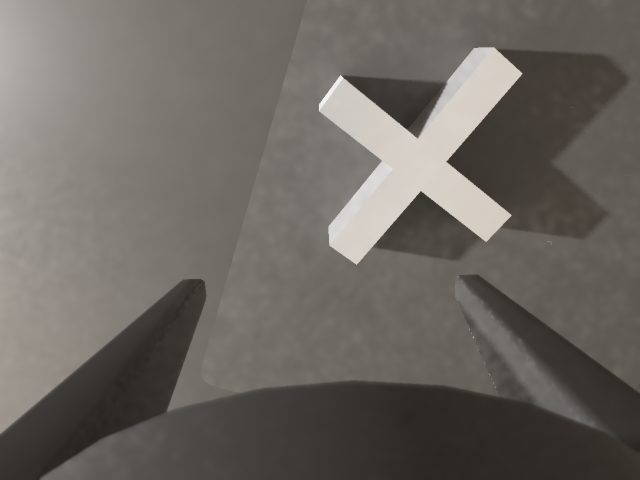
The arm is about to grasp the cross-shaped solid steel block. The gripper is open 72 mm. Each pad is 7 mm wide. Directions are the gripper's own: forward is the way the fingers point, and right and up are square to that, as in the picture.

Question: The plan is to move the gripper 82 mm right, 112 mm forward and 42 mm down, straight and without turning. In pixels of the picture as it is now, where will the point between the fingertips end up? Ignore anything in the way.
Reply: (477, 258)

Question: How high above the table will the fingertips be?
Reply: 45 mm

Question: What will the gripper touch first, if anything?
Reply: Nothing

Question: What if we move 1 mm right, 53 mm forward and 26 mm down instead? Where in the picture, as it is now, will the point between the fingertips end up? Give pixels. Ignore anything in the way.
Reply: (330, 284)

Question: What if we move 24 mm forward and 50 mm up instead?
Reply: (326, 98)
